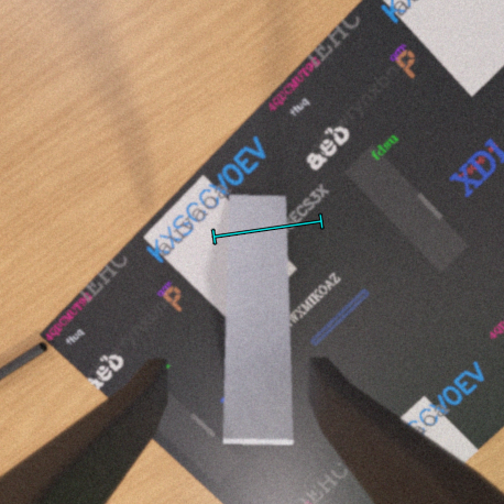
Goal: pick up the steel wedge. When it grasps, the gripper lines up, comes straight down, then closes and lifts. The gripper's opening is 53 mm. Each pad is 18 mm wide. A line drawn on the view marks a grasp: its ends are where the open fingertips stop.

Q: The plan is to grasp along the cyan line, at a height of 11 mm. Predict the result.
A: It slips out of the fingers as they lift.
